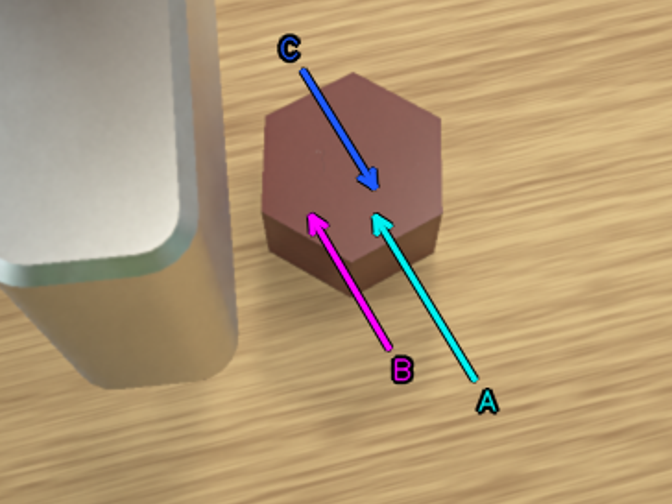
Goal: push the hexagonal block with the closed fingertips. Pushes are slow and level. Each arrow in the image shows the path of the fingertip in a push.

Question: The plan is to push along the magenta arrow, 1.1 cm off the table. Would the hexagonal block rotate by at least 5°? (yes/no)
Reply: yes
